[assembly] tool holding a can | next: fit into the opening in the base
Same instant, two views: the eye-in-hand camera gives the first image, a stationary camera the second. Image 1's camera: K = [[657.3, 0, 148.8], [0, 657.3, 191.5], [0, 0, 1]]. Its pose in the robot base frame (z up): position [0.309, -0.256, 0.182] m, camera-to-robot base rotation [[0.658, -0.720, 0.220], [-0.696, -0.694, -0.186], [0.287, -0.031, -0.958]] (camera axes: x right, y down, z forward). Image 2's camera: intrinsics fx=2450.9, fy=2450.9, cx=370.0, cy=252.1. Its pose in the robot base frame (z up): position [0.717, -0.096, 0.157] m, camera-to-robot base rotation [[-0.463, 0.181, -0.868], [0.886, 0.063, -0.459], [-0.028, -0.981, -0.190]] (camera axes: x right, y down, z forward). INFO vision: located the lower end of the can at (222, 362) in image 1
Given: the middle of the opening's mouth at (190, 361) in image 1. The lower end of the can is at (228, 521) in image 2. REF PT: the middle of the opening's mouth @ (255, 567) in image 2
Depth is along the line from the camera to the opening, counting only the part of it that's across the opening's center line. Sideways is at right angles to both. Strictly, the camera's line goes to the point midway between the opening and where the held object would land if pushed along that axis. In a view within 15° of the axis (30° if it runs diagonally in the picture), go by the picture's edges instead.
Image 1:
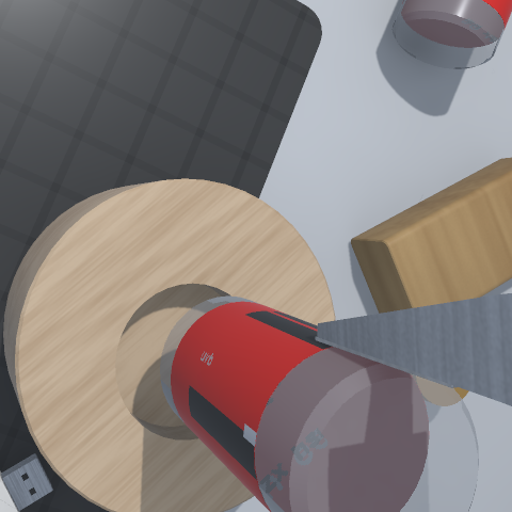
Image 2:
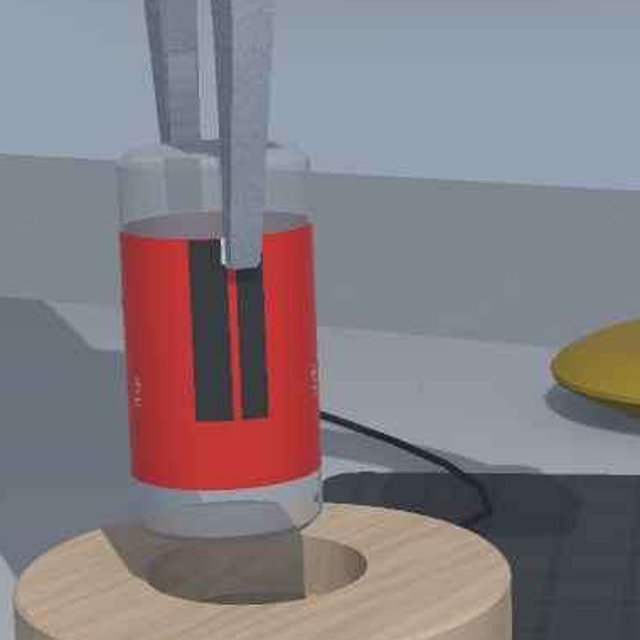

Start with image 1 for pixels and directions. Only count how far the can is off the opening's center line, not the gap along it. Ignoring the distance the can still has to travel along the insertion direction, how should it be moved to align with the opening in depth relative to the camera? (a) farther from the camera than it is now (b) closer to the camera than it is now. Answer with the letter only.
b
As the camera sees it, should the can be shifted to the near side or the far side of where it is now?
the near side
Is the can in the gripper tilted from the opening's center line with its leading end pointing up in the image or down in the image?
up
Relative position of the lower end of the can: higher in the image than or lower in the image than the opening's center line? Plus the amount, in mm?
4.0 mm higher
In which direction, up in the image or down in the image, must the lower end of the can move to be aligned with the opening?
down
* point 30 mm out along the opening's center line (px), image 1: (234, 388)
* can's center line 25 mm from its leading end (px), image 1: (264, 390)
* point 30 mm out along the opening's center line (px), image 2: (250, 419)
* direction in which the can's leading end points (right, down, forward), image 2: [0.03, 0.99, 0.15]
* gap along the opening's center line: 10.4 mm
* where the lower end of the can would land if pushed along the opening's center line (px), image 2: (230, 573)
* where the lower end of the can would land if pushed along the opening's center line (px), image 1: (208, 354)
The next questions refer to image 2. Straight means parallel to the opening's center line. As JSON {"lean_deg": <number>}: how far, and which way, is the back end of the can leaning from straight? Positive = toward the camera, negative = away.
{"lean_deg": -2.2}
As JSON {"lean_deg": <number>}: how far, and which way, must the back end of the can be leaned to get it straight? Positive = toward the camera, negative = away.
{"lean_deg": 2.2}
